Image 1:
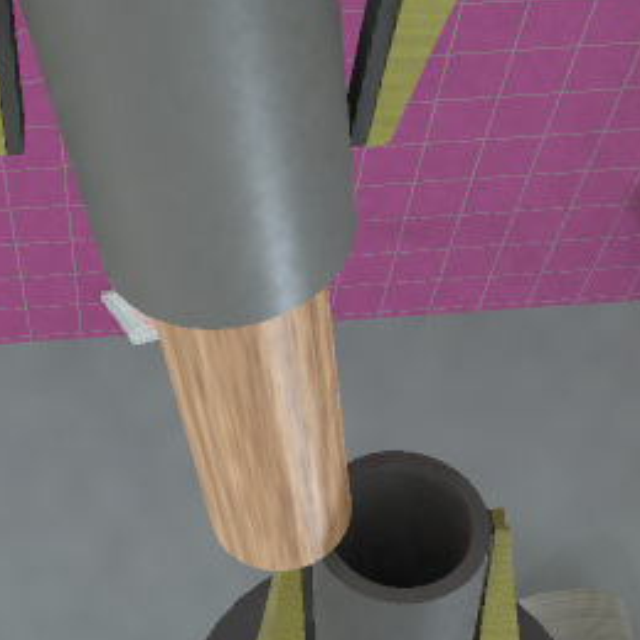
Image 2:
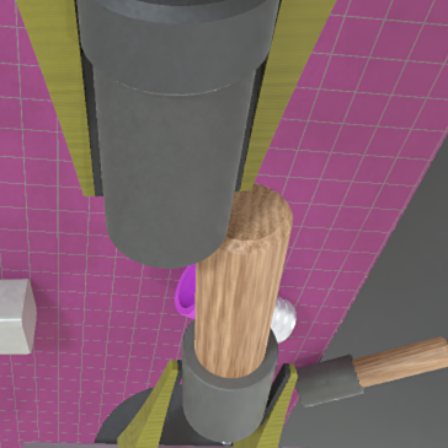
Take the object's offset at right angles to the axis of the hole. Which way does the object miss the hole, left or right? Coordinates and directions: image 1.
left

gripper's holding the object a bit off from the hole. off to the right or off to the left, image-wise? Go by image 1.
to the left

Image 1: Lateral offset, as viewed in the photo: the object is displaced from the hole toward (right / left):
Left

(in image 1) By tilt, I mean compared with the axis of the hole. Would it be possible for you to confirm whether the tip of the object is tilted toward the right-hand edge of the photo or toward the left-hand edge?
It is tilted toward the right-hand edge.

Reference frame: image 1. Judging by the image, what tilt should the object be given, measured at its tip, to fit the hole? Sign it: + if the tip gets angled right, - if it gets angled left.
-3°
